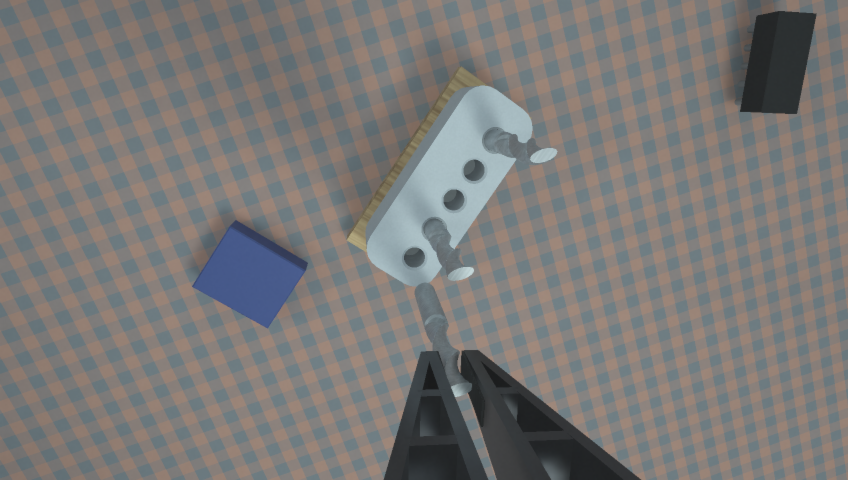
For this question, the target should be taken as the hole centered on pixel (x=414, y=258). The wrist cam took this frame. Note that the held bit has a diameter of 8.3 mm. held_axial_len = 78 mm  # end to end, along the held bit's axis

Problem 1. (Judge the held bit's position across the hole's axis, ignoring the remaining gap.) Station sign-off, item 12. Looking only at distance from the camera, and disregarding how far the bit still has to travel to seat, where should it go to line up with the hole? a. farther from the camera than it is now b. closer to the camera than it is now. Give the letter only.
b
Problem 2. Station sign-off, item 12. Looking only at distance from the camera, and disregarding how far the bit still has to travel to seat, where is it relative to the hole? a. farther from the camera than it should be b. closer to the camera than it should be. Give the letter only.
a
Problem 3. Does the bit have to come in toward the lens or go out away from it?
in
